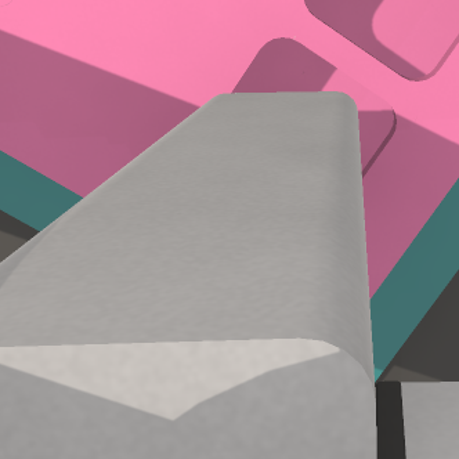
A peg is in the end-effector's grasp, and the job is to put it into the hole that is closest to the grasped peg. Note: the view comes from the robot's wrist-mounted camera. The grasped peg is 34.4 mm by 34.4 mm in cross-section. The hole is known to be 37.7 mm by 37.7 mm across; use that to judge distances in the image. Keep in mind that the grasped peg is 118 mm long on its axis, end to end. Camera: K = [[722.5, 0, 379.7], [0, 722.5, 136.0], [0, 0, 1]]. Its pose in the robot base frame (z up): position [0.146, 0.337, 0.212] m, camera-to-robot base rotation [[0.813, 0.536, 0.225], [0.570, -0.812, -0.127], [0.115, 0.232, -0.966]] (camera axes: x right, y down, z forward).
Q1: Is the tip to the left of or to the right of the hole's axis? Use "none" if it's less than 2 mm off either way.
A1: left
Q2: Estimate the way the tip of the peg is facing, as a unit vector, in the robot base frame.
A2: [0.08, 0.01, -1.00]
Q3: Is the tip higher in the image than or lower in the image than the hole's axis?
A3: lower
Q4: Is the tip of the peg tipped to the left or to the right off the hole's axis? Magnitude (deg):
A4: right, 4 degrees
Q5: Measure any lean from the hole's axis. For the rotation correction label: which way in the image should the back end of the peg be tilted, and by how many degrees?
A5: Right, 4°
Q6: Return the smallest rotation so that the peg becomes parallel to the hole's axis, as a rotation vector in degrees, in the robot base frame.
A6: [-1, 5, 0]
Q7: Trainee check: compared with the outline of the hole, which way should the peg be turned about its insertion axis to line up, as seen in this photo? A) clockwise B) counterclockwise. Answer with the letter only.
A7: A
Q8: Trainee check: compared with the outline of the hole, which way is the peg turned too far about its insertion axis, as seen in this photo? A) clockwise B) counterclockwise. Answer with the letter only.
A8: B
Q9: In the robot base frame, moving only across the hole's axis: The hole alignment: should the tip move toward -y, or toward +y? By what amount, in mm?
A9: +y, 6.2 mm
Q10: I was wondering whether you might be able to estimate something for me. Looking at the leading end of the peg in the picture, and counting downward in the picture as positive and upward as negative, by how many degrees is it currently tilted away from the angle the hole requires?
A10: +2°
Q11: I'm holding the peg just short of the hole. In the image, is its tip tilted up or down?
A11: Down
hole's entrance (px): (298, 136)
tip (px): (283, 166)
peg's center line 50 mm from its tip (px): (255, 240)
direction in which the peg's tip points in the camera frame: [-0.04, -0.20, 0.98]
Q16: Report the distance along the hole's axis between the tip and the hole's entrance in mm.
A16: Can't tell exactly when looking along the axis: roughly 5 to 23 mm. A look from the side would help.
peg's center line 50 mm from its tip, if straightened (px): (279, 250)
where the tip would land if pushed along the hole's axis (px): (284, 157)
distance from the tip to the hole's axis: 6.2 mm
